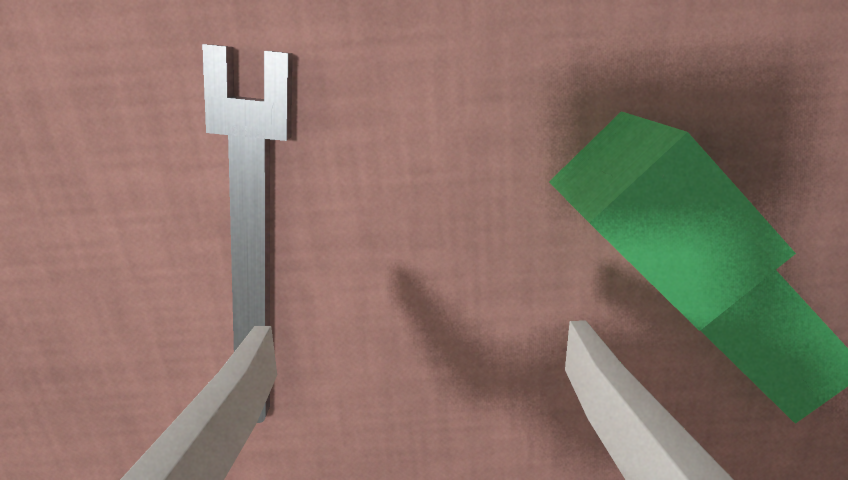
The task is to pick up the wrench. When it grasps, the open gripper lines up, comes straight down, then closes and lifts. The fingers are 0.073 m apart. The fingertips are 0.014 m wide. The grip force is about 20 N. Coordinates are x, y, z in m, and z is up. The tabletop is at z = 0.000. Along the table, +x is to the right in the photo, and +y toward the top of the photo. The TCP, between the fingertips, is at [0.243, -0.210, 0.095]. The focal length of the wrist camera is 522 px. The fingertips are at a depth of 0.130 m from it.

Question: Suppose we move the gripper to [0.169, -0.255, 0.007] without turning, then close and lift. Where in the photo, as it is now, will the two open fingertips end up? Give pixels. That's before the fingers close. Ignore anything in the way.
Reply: [165, 331] and [333, 328]

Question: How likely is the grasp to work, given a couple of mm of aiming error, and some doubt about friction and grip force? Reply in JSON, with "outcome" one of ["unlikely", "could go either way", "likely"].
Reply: {"outcome": "could go either way"}

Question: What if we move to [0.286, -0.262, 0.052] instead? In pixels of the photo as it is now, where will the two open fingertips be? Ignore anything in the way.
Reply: [437, 411] and [639, 407]

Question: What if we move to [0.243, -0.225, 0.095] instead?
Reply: [280, 402] and [561, 397]
